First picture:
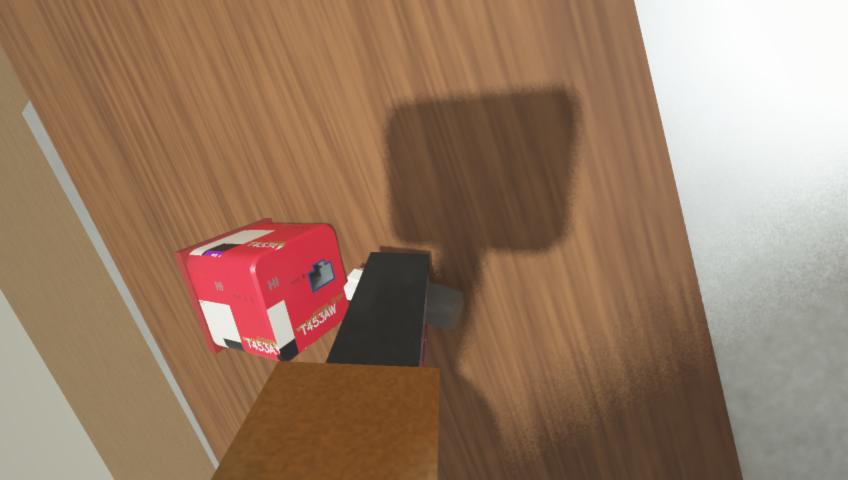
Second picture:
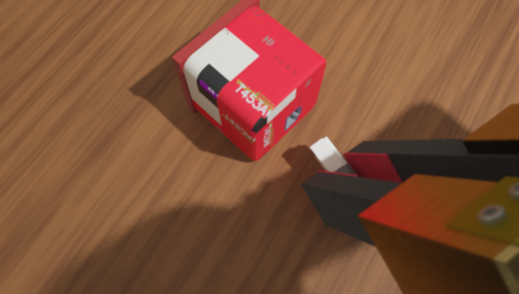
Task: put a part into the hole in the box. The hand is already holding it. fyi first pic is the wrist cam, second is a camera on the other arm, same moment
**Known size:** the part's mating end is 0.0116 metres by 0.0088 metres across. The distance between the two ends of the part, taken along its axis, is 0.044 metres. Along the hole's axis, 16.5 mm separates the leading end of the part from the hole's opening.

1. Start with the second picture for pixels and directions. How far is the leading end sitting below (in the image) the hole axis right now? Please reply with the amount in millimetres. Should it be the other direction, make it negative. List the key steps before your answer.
Leading end at (316, 144), hole at (291, 119)
Gap along the axis ≈ 16.5 mm
Pushed straight in, it lands at (289, 121)
Its miss has a component of 3.4 px toward the bottom of the picture
Scale that way ≈ 2.2 px/mm
Offset = 3.4 / 2.2 = 1.5 mm
Answer: 1.5
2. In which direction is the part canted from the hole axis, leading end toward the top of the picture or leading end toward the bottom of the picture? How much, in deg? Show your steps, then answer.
Leading end at (316, 144)
10 mm back along its center line: (330, 162)
If it were straight, that would be at (333, 159)
The difference has a component of 4.7 px toward the bottom of the picture
At about 2.28 px/mm, that's 4.7 / 2.28 = 2.1 mm
Its rear end leans asin(2.1 / 10) = 12° that way, so its leading end points toward the top of the picture
Answer: 12° up
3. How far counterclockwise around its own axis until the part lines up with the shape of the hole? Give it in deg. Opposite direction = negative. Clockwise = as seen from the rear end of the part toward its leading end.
-15
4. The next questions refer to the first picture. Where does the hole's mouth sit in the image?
(321, 276)
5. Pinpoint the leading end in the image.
(353, 283)
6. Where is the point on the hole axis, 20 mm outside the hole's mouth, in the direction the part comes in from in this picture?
(359, 280)
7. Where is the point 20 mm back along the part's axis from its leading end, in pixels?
(397, 294)
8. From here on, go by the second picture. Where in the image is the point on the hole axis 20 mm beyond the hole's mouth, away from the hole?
(324, 147)
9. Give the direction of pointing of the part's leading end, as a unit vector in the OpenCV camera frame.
[-0.57, -0.79, 0.24]
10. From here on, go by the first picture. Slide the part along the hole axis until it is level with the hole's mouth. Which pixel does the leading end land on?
(322, 279)
